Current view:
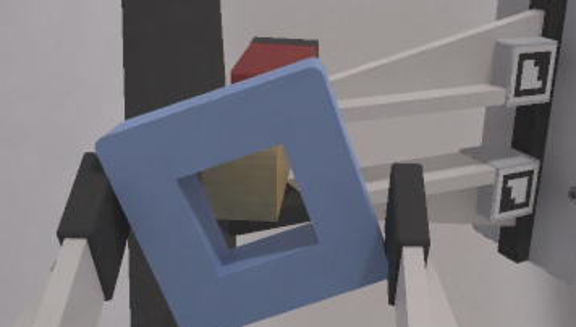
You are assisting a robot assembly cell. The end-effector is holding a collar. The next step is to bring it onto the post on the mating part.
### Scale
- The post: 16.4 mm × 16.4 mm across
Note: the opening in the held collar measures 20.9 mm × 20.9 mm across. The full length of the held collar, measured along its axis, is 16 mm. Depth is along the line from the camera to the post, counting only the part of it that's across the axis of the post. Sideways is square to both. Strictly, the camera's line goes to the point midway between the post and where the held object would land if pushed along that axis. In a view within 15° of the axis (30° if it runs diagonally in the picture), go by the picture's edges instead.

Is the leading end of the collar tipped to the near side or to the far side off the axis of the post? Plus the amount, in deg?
5.3 degrees to the far side

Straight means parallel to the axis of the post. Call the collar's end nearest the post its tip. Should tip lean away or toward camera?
toward

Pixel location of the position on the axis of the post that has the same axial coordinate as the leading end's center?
[234, 198]

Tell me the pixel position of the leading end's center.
[256, 189]

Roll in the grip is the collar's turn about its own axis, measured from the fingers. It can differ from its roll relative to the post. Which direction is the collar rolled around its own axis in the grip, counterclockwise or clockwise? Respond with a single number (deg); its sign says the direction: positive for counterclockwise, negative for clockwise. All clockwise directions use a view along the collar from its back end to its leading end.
+20.9

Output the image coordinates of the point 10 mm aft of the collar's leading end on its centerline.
[252, 203]

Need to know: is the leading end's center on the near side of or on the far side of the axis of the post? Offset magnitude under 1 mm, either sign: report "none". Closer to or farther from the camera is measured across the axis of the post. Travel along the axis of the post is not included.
near side

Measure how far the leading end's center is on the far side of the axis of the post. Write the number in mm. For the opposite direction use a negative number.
-4

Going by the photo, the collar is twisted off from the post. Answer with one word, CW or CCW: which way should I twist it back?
CW

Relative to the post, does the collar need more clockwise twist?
Yes.

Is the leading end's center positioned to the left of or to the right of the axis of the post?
right

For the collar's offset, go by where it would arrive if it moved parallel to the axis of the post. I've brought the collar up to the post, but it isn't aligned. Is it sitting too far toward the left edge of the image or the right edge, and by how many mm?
The right edge, 4 mm

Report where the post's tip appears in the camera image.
[239, 185]

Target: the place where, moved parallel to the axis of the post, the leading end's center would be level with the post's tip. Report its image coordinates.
[260, 177]

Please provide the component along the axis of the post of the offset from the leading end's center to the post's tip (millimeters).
7

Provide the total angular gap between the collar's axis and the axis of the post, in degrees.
5.3
